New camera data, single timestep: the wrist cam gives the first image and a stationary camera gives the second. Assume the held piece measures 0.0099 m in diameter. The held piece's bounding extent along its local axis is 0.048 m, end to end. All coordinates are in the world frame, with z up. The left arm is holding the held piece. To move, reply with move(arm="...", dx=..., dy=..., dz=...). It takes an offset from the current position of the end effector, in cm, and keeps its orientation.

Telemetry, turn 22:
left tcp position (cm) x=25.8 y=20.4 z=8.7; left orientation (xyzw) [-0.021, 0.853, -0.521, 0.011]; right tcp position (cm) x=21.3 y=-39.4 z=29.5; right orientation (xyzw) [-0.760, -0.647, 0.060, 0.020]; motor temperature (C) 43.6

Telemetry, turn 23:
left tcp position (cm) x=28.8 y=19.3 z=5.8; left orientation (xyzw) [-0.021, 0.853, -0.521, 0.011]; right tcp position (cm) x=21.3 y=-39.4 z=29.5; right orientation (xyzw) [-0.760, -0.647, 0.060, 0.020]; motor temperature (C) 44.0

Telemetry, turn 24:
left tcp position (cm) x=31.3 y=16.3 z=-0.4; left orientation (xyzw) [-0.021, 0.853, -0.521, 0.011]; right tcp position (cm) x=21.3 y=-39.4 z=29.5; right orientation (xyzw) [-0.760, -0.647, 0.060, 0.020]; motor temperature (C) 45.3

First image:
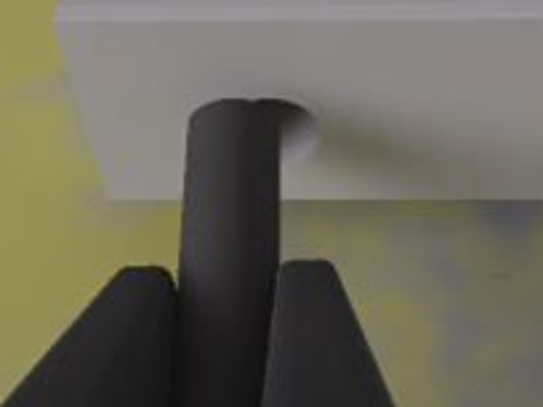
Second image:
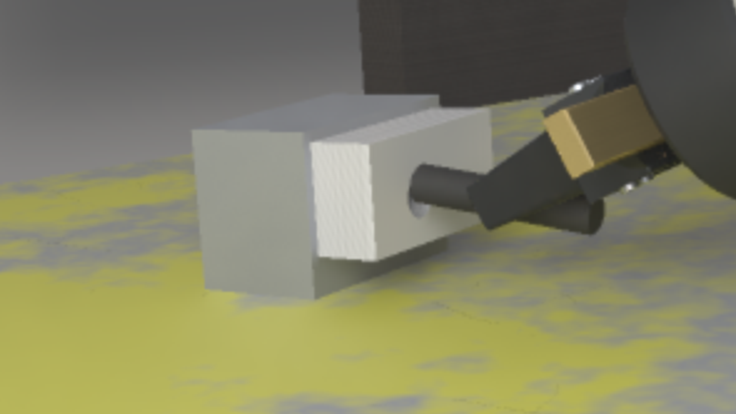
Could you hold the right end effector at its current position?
move(arm="right", dx=0.0, dy=0.0, dz=0.0)
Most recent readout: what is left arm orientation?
[-0.021, 0.853, -0.521, 0.011]
